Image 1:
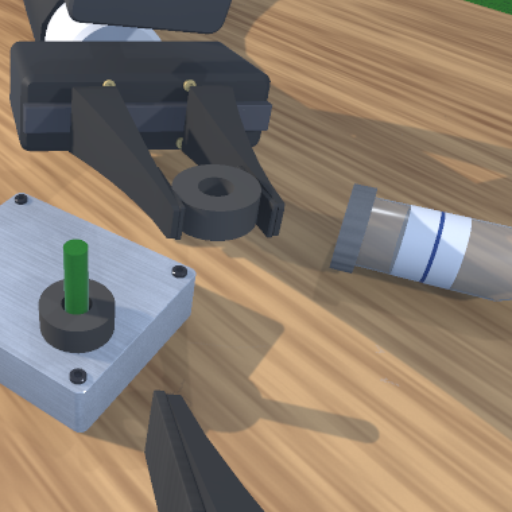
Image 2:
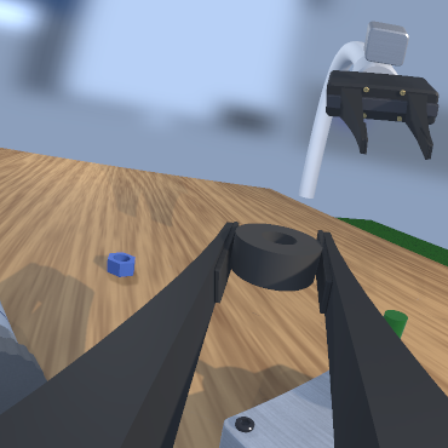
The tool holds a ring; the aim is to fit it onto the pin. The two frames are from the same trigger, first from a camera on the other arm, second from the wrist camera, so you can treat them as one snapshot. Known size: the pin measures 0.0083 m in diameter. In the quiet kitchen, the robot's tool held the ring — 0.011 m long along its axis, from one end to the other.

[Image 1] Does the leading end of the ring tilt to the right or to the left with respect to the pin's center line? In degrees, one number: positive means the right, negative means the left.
1
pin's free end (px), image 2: (396, 315)
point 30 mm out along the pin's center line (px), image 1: (74, 170)
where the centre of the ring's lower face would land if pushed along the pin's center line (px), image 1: (209, 237)

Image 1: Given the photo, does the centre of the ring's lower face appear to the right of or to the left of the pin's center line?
right
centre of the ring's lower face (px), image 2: (272, 270)
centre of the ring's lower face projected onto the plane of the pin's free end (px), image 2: (267, 294)
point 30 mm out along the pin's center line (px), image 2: (421, 230)
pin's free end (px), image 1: (75, 247)
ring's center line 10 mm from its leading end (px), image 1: (215, 190)
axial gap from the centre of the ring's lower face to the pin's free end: 8.5 mm
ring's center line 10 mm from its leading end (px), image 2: (278, 241)
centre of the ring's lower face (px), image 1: (212, 216)

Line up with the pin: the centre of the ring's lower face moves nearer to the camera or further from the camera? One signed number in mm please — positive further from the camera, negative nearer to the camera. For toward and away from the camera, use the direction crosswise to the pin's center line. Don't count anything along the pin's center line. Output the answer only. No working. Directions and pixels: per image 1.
-9.1

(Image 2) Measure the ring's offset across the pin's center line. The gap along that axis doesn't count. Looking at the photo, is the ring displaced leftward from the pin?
Yes

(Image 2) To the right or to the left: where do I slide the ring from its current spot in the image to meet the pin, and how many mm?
To the right, 42.9 mm
